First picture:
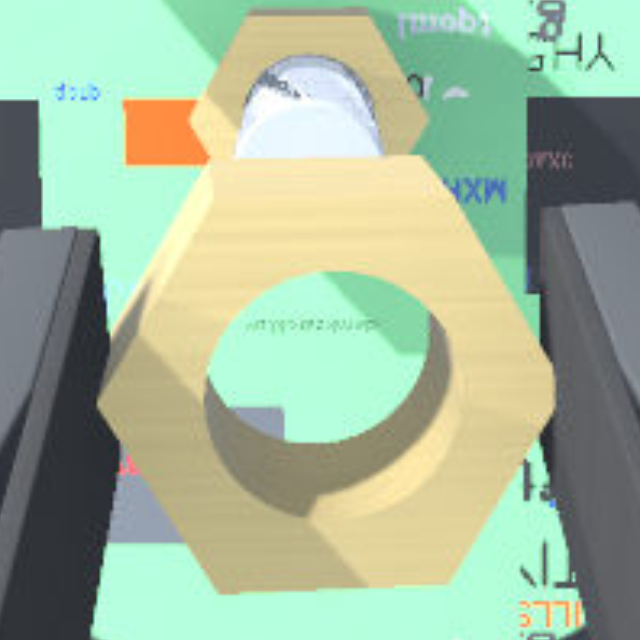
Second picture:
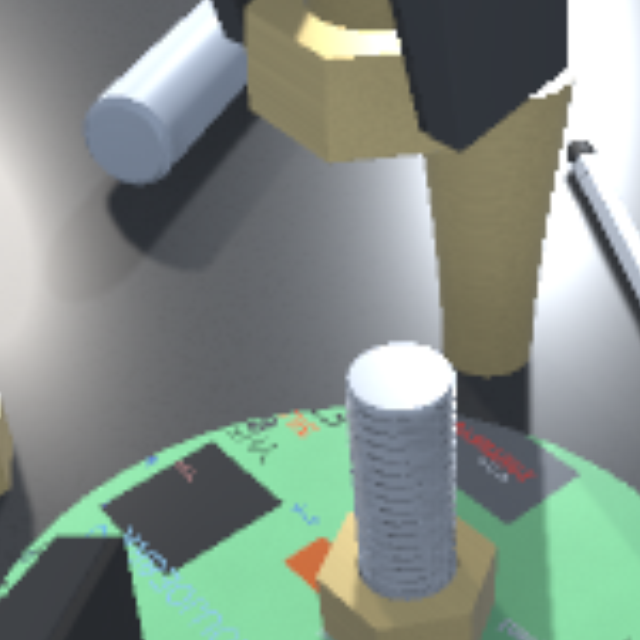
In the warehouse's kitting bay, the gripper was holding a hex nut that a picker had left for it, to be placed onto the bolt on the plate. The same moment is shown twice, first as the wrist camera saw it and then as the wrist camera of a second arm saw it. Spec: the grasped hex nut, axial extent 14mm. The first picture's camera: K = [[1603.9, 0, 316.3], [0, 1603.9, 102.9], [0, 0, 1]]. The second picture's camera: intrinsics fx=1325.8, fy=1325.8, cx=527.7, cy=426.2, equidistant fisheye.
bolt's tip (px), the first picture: [309, 177]
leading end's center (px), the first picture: [315, 333]
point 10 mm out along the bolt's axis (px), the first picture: [310, 196]
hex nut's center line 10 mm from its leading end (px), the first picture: [328, 379]
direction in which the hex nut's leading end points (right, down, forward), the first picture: [-0.09, -0.15, 0.98]
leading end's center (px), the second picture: [373, 98]
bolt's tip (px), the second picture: [400, 375]
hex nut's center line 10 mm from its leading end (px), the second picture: [375, 24]
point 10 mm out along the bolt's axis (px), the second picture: [398, 319]
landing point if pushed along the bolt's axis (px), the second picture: [384, 386]
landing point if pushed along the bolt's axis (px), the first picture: [312, 208]
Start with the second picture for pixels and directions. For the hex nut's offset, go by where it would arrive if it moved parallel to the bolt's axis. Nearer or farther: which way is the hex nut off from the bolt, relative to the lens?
Nearer
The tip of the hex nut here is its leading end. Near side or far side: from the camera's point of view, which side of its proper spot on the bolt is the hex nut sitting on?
Near side
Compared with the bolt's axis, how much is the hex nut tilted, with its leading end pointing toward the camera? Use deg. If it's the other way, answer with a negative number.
-4
